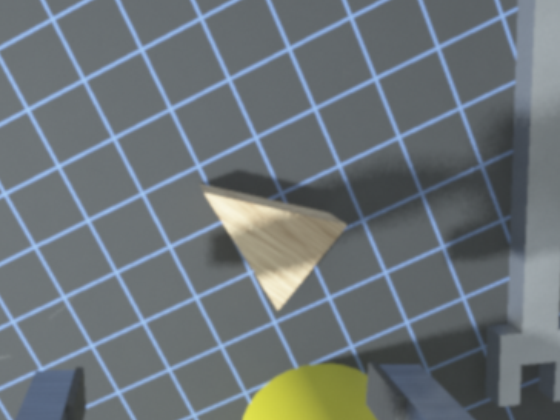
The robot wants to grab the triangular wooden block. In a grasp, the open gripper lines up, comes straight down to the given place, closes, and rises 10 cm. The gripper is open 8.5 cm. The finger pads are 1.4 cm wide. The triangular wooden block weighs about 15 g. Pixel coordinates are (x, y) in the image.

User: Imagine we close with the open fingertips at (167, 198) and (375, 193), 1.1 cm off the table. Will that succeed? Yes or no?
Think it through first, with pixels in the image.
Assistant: Way in: clear.
The fingers overlap it by 1.0 cm from their tips.
Width at the pads: 2.5 cm
Once gripped, the pads press on it about 20° from head-on.
Weight: about 15 g
Center of mass: (270, 236), 1.9 cm horizontally from the middle of where it's gripped
The pads can hold that.
Answer: Yes
